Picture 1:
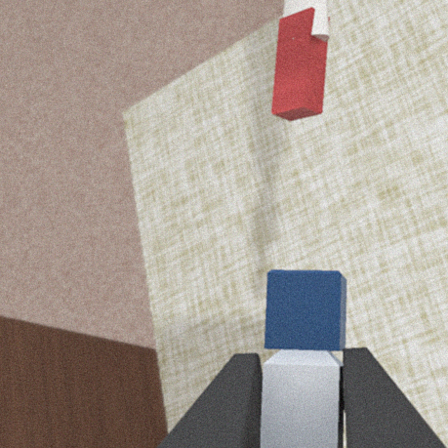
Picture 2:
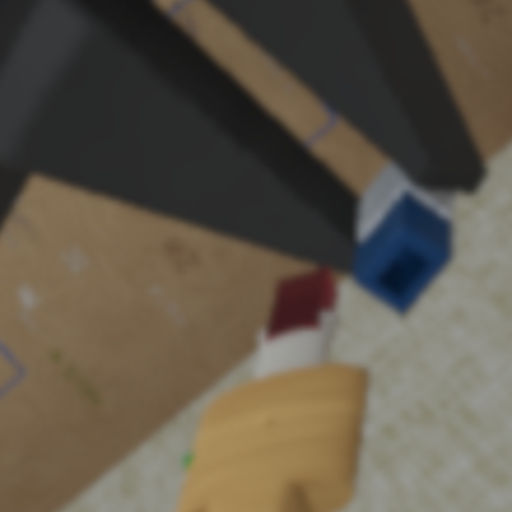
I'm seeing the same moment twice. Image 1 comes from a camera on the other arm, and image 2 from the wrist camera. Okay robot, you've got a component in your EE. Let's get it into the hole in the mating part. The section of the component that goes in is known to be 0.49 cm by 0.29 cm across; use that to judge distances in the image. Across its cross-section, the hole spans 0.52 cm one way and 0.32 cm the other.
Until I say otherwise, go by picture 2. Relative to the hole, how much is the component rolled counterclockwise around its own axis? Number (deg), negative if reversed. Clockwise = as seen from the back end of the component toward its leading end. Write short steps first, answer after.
Across its leading end, its midline runs from [283, 292] to [334, 278]
Matched to the hole, that would run from [293, 303] to [324, 266]
So it's rolled about 35° clockwise
So: -35
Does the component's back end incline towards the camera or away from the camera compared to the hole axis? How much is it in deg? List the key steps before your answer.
If it were straight, the component would be seen about 27° from end-on
It's seen about 29° from end-on
Its back end leans 29 - 27 = 2° away from the camera, so its leading end points towards the camera
So: 2° away
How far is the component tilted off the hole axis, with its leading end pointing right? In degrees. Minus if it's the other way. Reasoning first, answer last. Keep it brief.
Leading end at [308, 285]
30 mm back along its center line: [271, 469]
If it were straight, that would be at [280, 458]
The difference has a component of 8.4 px left
At about 13.0 px/mm, that's 8.4 / 13.0 = 0.6 mm
Its back end leans asin(0.6 / 30) = 1° that way, so its leading end points right
So: 1
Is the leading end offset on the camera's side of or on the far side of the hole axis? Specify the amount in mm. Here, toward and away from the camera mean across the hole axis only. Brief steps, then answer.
Picture 2: leading end at [308, 285], hole at [402, 272]
Picture 1: leading end at [296, 114], hole at [308, 272]
Let g be the gap along the axis, d the offset away from picture 2's camera, and s the offset to the right in picture 2
s ≈ -8.8 mm
In picture 2 it looks 1.7 mm out along the axis: 0.44 g + 0.9 d + 0.05 s = 1.7
In picture 1 it looks 16.8 mm out along the axis: 0.99 g - 0.04 d - 0.1 s = 16.8
Solving: g = 15.9 mm, d = -5.4 mm
So: 5.4 mm to the camera's side
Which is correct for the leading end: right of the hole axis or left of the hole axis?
left
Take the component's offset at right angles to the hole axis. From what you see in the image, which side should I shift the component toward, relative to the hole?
The right
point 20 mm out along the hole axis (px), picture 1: [313, 109]
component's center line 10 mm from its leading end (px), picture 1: [303, 26]
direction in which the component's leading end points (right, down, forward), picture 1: [-0.07, 0.98, -0.16]
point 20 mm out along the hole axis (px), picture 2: [396, 369]
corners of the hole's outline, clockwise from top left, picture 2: [405, 244], [431, 262], [400, 299], [374, 282]
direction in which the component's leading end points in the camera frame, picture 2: [0.03, -0.52, 0.86]
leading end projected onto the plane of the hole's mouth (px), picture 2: [320, 214]
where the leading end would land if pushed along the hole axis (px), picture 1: [291, 261]
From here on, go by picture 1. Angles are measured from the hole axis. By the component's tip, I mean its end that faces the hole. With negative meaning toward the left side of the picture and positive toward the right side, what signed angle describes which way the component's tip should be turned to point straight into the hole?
+2°
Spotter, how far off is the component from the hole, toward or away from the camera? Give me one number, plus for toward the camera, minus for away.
+10.1 mm
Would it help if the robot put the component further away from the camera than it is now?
Yes
